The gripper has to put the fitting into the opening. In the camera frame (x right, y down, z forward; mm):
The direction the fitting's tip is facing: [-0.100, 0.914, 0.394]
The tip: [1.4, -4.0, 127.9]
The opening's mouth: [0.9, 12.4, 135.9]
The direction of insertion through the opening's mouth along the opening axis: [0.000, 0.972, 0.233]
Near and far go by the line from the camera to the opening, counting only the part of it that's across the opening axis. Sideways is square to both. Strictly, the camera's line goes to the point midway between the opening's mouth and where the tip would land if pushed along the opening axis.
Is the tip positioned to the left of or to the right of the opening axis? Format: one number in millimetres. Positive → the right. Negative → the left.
0.5
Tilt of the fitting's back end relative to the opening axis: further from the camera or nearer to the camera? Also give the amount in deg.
Nearer, 10°
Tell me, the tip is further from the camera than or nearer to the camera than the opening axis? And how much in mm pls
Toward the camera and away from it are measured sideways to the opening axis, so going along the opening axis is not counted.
Nearer, 3.9 mm
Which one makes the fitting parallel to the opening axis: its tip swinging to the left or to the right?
Right
